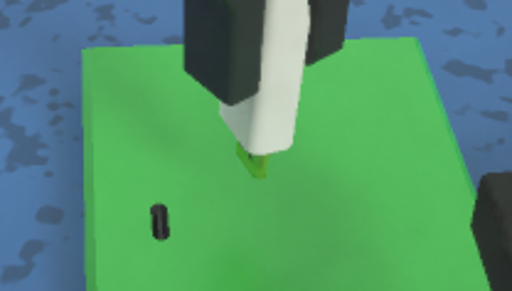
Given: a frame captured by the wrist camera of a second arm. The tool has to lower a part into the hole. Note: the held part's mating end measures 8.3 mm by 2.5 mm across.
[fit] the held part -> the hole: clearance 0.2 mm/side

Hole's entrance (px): (160, 221)
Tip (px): (250, 164)
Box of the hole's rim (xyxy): [150, 203, 169, 240]
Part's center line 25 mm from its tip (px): (266, 30)
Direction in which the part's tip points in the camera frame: [-0.04, 0.74, 0.67]
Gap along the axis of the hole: 12 mm
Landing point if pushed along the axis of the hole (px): (246, 216)
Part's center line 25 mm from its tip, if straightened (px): (261, 36)
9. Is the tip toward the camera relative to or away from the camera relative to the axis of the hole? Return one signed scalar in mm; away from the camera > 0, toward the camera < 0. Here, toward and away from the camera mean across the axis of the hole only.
2
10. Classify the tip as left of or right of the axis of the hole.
Right
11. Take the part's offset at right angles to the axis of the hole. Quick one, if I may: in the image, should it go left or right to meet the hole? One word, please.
left
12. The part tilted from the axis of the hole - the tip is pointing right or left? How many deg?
Left, 1.7°
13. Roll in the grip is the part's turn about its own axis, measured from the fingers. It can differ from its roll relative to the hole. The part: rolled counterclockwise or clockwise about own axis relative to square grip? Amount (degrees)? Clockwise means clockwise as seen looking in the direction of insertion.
Clockwise, 15.5°
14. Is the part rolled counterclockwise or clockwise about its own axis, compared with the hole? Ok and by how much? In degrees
Counterclockwise, 17.9°
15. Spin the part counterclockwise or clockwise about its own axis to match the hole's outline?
Clockwise
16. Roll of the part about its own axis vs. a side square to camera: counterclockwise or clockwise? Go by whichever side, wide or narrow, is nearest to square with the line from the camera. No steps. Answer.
Counterclockwise
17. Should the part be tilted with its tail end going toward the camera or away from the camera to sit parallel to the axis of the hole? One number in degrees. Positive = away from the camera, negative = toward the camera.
-3.5
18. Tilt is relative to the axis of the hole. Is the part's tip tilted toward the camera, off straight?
Yes.
